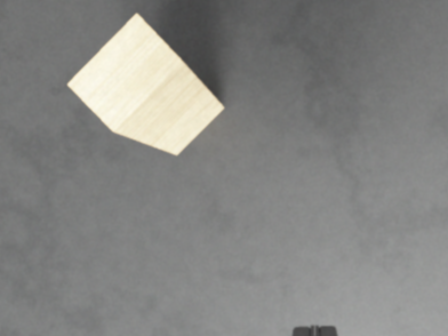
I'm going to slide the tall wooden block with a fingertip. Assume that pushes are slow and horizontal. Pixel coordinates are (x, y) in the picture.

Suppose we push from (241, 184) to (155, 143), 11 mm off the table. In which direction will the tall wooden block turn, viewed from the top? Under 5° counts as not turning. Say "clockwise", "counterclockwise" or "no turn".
clockwise
